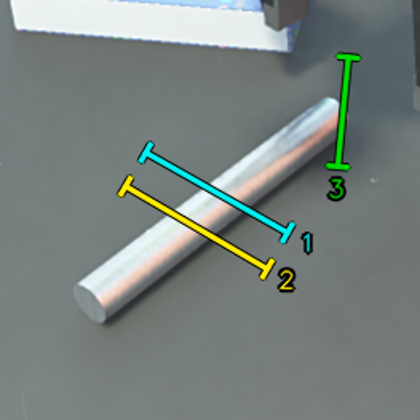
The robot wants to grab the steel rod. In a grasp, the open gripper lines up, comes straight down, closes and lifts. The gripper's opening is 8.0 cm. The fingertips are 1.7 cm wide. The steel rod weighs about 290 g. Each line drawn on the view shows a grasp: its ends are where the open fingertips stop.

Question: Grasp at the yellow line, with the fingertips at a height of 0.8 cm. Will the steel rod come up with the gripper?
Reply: Yes
